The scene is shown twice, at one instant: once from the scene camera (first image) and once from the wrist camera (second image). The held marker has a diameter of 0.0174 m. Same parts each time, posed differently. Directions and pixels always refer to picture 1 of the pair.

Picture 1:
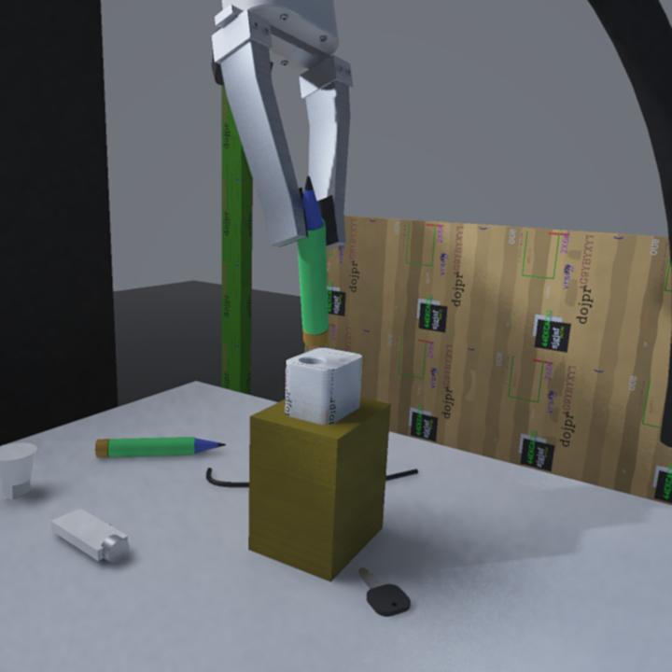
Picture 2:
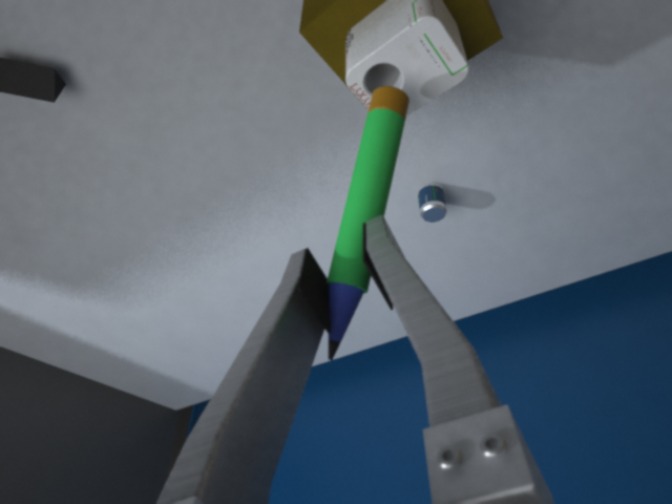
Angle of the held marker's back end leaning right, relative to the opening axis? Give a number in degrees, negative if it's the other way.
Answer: -4
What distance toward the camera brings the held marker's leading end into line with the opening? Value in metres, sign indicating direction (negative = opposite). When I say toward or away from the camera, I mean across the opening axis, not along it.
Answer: 0.002
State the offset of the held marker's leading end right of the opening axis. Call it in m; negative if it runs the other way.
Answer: 0.002
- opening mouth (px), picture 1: (312, 360)
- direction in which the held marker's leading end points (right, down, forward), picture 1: [0.02, 0.77, 0.64]
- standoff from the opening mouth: 0.014 m

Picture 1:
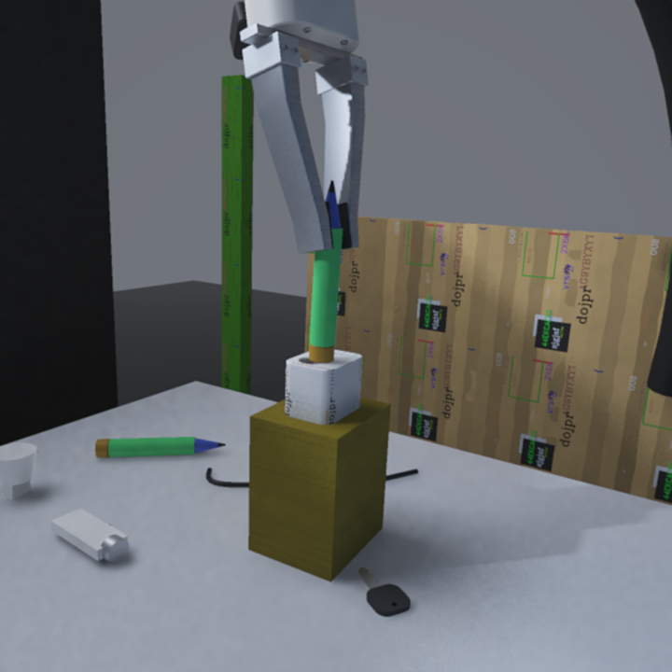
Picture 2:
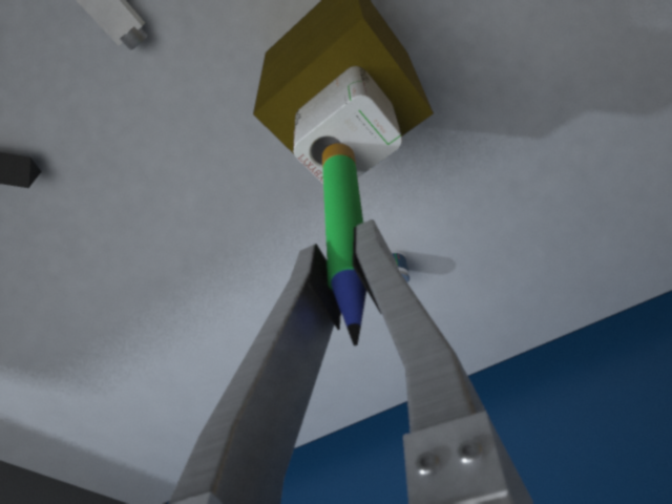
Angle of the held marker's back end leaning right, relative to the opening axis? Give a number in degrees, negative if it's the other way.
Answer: 1
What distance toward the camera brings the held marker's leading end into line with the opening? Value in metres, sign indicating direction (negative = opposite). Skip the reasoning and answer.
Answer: 0.000
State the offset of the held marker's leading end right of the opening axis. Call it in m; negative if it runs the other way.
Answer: 0.006
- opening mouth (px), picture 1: (312, 360)
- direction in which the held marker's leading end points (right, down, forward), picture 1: [-0.07, 0.96, 0.27]
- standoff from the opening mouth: 0.000 m

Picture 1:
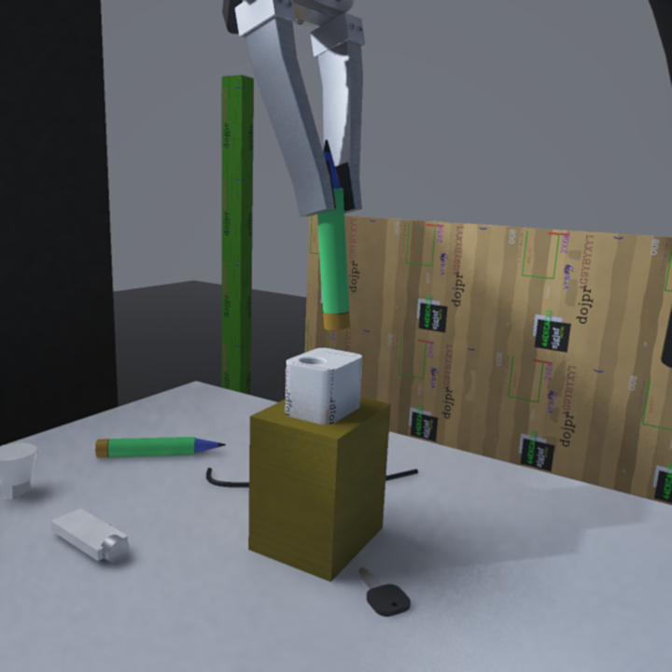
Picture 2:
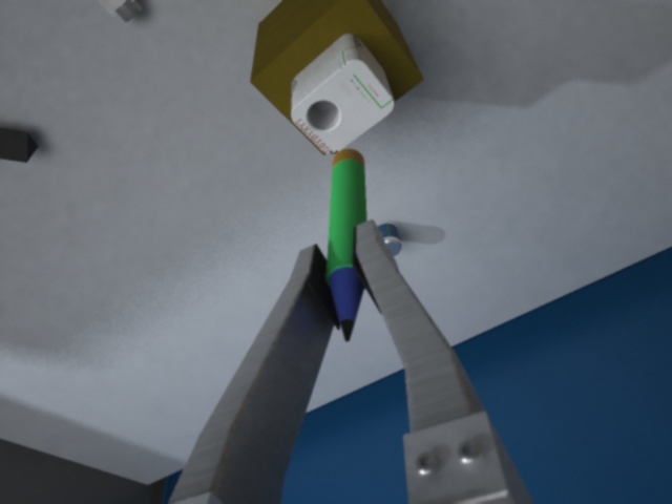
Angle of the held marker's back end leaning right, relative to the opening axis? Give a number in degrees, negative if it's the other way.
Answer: -6
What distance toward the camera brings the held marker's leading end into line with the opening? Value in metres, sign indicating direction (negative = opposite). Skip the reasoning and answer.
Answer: -0.009
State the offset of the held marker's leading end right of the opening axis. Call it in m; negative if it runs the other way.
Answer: 0.016
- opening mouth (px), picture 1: (312, 360)
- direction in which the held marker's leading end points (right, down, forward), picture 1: [0.06, 0.97, 0.23]
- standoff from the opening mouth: 0.025 m

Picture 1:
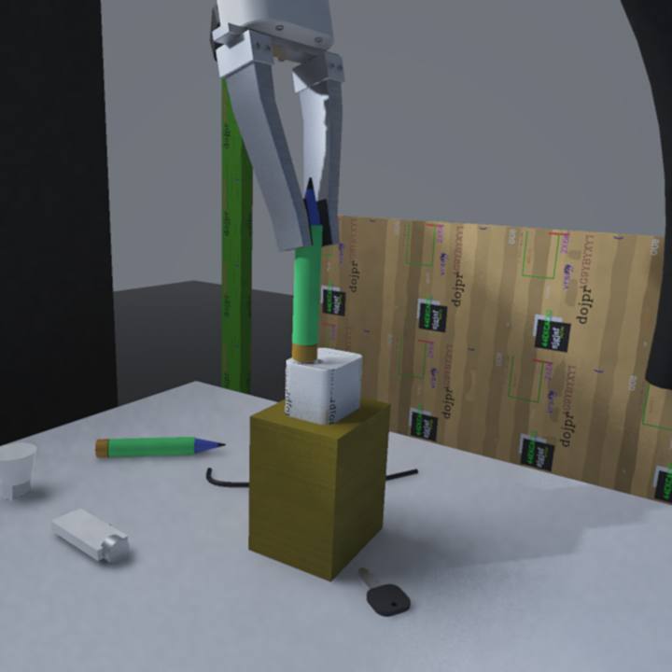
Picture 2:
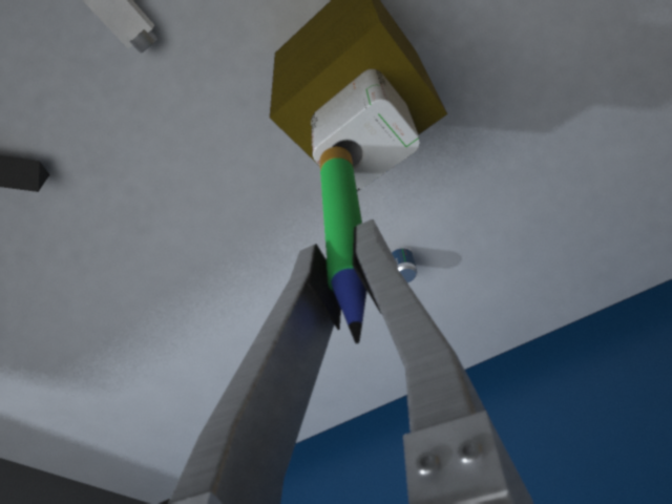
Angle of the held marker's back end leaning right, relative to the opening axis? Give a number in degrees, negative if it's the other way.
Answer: 0
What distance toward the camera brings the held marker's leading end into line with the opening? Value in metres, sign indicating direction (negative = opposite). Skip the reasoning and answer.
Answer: -0.003
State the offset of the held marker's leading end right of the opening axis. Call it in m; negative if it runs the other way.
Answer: -0.005
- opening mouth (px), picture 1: (312, 360)
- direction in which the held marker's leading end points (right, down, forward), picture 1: [-0.04, 0.97, 0.23]
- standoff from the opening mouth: 0.002 m
